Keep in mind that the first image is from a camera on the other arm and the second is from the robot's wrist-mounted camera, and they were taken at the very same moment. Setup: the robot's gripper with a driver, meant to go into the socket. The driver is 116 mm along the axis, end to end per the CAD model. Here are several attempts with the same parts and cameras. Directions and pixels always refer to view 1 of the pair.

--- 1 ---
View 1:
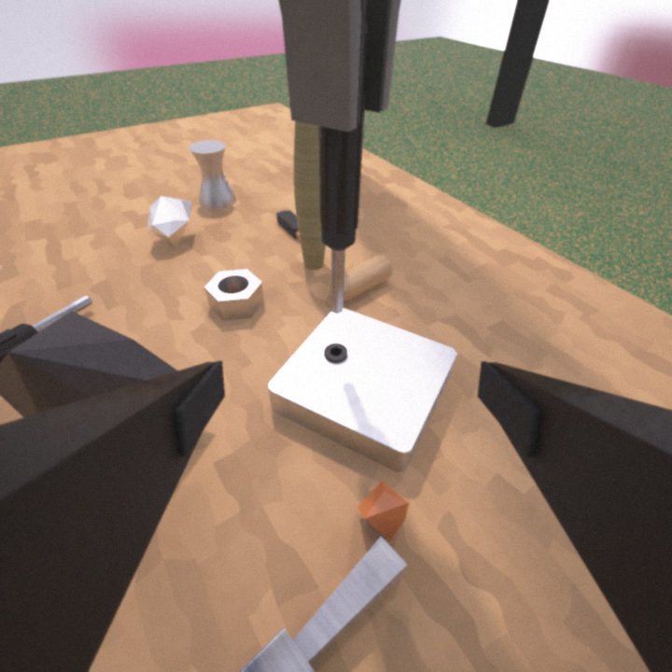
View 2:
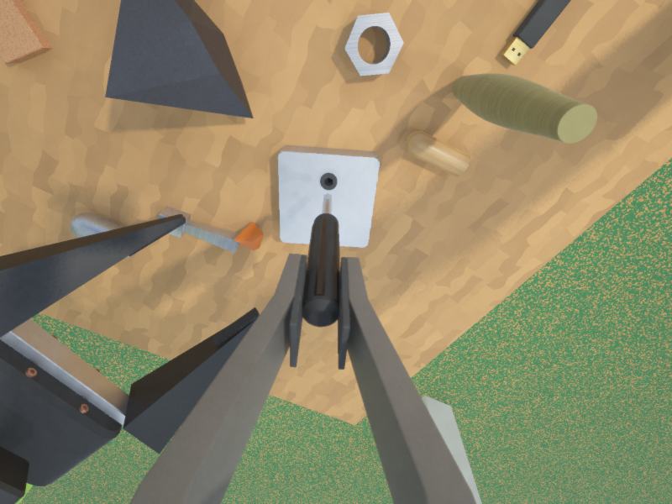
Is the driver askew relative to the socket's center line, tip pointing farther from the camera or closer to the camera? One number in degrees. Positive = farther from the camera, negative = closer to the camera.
0
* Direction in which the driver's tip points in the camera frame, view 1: [-0.01, 0.71, 0.70]

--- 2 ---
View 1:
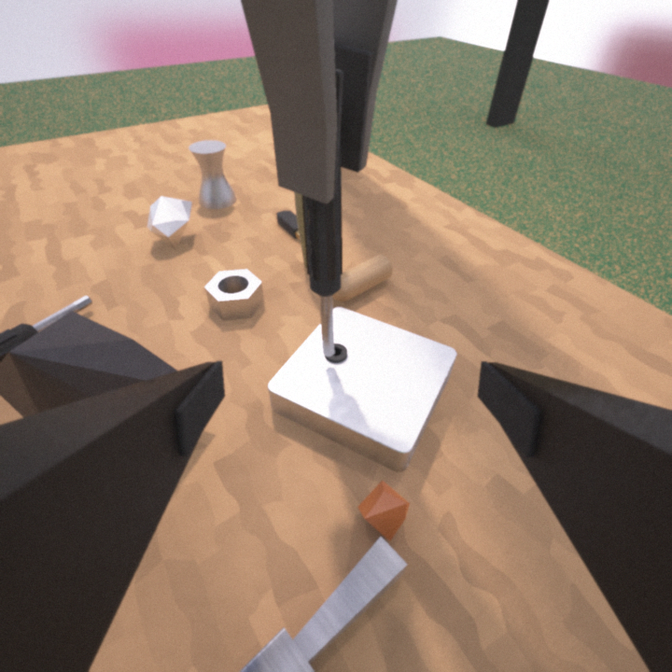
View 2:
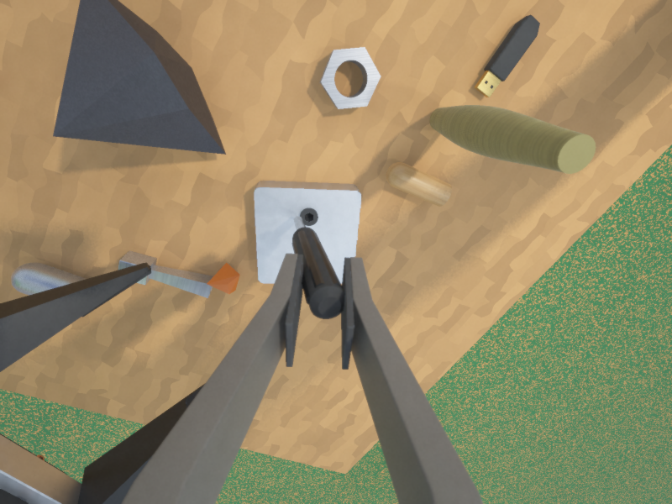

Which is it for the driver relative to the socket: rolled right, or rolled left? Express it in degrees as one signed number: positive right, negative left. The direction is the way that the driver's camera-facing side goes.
19

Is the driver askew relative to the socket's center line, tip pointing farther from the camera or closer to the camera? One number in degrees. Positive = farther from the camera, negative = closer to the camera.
-8
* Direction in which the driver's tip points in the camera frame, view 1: [0.02, 0.80, 0.59]
